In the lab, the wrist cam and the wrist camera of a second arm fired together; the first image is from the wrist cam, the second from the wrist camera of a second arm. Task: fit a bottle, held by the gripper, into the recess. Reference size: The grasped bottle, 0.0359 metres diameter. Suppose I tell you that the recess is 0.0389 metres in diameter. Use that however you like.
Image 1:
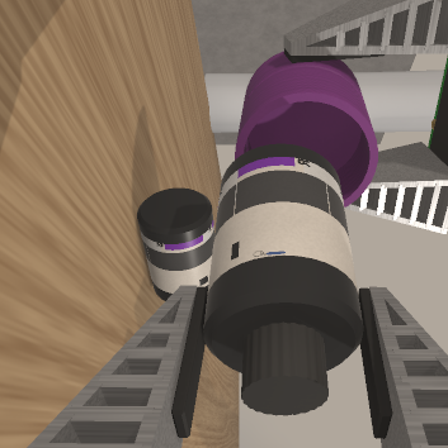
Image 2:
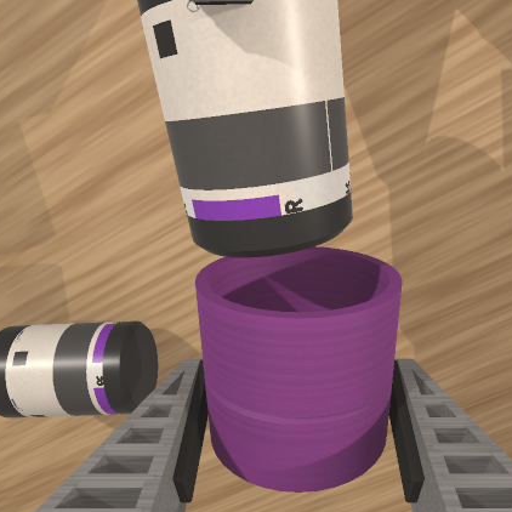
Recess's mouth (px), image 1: x=306, y=161
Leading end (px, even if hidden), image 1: x=280, y=189
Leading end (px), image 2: x=273, y=233
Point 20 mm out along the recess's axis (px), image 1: x=308, y=197
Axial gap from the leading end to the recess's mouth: 7.2 mm

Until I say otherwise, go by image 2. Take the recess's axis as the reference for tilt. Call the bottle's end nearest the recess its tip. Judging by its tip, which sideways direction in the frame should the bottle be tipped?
Left

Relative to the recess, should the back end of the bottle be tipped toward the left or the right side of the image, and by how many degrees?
Toward the right side, 7 degrees
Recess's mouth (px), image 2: x=298, y=274
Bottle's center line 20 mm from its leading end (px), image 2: x=259, y=139
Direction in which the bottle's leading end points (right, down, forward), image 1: [-0.02, -0.70, 0.71]
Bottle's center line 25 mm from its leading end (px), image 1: x=281, y=249
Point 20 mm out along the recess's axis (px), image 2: x=298, y=179
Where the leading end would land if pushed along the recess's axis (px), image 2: x=274, y=263
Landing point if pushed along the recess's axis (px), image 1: x=280, y=176

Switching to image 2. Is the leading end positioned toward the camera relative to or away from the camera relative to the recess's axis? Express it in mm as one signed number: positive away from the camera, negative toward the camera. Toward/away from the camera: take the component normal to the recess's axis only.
8.0

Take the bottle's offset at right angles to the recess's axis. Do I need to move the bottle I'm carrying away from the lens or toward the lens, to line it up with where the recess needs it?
I need to move it toward the lens.
